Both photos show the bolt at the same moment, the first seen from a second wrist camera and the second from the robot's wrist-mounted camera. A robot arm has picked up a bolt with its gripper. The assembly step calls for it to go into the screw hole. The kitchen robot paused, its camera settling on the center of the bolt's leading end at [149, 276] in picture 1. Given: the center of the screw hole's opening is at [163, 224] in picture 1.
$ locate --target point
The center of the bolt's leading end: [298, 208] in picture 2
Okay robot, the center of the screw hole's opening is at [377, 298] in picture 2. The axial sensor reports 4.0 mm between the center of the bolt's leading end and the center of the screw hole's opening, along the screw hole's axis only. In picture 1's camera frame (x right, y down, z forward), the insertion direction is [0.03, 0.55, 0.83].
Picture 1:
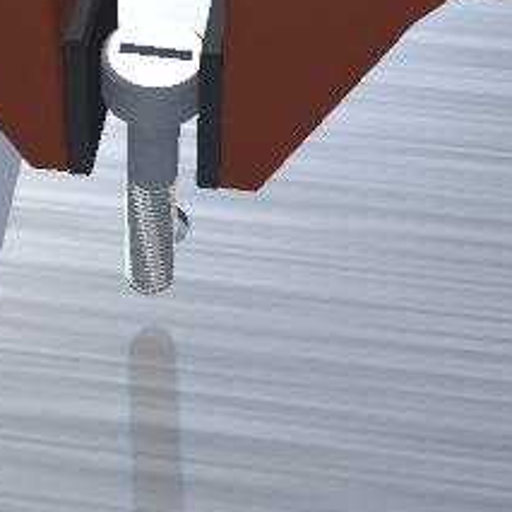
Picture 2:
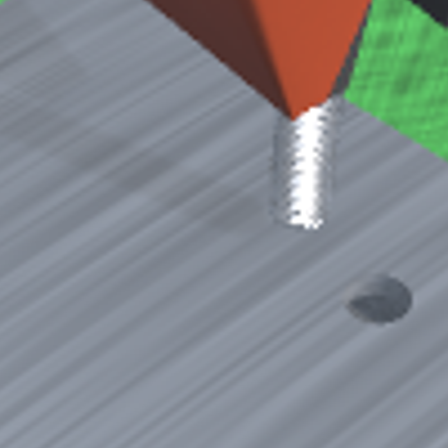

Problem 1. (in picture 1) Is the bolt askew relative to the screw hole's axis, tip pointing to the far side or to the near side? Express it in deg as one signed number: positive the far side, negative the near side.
-7
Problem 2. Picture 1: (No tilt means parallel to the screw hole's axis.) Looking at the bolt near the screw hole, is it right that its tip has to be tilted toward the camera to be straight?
No
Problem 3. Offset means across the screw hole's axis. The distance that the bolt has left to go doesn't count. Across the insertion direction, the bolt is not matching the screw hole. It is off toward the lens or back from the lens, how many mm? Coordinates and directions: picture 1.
Toward the lens, 8.6 mm.
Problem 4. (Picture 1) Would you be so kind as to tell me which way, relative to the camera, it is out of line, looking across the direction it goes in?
Toward the camera
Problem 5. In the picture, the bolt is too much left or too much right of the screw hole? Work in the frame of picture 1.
Too much left
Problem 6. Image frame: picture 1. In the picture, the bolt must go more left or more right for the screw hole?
More right
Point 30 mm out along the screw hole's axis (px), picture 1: [153, 52]
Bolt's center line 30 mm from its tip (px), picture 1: [155, 71]
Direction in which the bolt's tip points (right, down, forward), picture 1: [-0.02, 0.65, 0.76]
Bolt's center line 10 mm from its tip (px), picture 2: [307, 122]
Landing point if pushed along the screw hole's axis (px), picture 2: [298, 244]
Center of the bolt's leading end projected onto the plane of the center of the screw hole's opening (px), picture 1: [151, 295]
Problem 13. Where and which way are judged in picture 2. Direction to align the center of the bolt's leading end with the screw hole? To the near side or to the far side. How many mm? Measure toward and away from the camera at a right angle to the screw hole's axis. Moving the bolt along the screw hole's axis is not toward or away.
Near side, 5.9 mm
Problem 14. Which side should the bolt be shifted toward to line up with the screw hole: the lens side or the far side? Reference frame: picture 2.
the lens side
